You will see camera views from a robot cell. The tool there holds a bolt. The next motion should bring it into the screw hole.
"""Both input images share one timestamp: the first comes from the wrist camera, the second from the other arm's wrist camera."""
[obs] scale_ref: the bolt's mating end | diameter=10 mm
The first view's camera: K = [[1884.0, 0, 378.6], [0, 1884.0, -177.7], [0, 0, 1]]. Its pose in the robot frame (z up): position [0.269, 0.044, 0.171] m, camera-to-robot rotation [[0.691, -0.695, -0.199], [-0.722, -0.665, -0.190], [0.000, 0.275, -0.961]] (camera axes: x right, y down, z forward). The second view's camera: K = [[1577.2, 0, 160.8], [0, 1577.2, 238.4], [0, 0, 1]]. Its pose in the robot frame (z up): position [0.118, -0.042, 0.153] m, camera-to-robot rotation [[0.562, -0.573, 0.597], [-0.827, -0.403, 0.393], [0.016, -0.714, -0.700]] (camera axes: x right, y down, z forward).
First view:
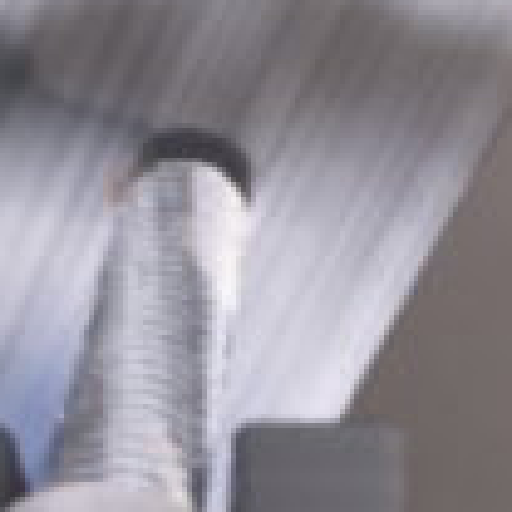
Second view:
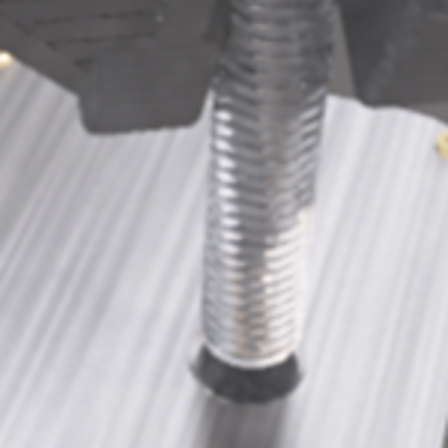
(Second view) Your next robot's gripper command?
It's lined up and straight, so guide it straight in.
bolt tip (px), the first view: [182, 218]
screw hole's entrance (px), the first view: [187, 192]
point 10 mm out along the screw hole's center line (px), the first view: [174, 255]
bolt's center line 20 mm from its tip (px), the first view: [153, 359]
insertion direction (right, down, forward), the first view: [0.00, -0.28, 0.96]
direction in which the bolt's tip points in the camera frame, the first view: [0.00, -0.27, 0.96]
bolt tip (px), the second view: [250, 330]
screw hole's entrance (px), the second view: [247, 359]
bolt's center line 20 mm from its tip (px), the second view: [262, 176]
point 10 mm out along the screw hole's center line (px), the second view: [253, 288]
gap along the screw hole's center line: 4 mm
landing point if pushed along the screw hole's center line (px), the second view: [247, 359]
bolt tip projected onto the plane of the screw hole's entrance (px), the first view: [188, 193]
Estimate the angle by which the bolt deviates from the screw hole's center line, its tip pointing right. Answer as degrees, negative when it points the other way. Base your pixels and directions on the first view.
0.0
